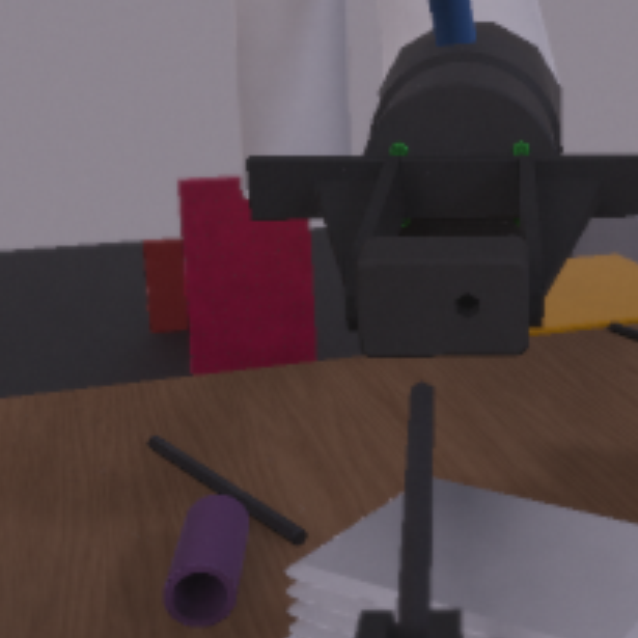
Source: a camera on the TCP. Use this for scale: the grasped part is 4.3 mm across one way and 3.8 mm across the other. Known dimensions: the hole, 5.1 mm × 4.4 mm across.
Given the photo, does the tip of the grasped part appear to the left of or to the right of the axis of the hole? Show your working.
Tip at (422, 392), hole at (467, 305)
Gap along the axis ≈ 30.8 mm
Pushed straight in, it lands at (432, 327)
Its miss has a component of 32.1 px to the left
Scale that way ≈ 5.31 px/mm
Offset = 32.1 / 5.31 = 6.0 mm
So: Left

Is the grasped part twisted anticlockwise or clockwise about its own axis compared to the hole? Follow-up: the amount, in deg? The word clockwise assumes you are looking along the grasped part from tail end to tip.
Hard to tell from this view: somewhere between 13° clockwise and 21° anticlockwise. I'd look again from closer, or from another side.

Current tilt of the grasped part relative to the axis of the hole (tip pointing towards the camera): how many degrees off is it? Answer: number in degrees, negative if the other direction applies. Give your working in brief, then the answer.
If it were straight, the grasped part would be seen about 24° from end-on
It's seen about 24° from end-on
Its tail end leans 24 - 24 = 0°
So: 0

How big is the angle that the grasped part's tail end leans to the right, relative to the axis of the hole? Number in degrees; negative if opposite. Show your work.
Tip at (422, 392)
50 mm back along its center line: (416, 561)
If it were straight, that would be at (396, 556)
The difference has a component of 20.2 px to the right
At about 8.26 px/mm, that's 20.2 / 8.26 = 2.4 mm
Its tail end leans asin(2.4 / 50) = 3° that way, so its tip points to the left
So: 3

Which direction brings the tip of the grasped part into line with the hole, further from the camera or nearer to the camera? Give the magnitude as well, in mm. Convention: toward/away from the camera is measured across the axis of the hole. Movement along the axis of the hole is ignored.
Nearer, 5.1 mm

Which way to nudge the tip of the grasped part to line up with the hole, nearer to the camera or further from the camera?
Nearer

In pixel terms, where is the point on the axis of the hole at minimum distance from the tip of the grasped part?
(462, 367)
